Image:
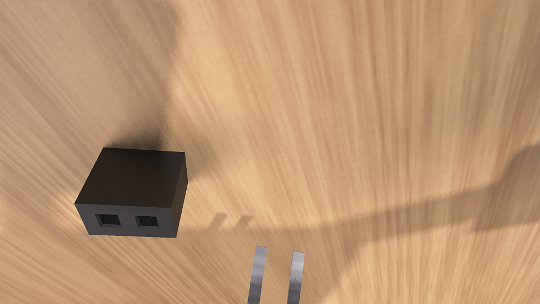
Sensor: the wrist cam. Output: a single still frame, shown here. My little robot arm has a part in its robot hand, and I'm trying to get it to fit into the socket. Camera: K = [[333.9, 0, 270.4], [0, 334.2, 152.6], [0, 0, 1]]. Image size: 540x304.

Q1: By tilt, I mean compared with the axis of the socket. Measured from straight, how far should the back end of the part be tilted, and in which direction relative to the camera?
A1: 35°, toward the camera

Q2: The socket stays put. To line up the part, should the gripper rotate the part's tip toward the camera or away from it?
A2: Rotate the tip 35° away from the camera.

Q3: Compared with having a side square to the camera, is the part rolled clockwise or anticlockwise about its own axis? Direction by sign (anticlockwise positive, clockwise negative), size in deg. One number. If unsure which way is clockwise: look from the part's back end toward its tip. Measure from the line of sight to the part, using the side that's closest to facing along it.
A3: -1

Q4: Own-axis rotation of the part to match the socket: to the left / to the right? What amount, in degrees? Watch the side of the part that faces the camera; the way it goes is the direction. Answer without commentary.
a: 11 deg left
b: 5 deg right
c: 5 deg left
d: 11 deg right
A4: b

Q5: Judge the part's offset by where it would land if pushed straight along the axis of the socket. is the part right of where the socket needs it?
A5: yes

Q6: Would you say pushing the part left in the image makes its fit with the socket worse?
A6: No

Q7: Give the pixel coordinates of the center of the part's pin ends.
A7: (280,249)

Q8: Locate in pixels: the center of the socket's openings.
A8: (128,221)

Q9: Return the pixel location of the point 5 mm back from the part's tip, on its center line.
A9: (276,273)

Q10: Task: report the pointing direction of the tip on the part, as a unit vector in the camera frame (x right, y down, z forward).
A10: [0.14, -0.96, 0.23]

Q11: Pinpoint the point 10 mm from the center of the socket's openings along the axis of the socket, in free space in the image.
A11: (113,265)

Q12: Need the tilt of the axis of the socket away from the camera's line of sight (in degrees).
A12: 57 deg

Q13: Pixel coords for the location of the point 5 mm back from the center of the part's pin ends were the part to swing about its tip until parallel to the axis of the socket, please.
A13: (281,271)

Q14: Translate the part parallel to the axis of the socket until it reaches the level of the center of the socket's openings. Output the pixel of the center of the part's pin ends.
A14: (279,230)

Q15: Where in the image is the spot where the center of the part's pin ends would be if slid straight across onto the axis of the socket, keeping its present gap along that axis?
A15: (121,240)
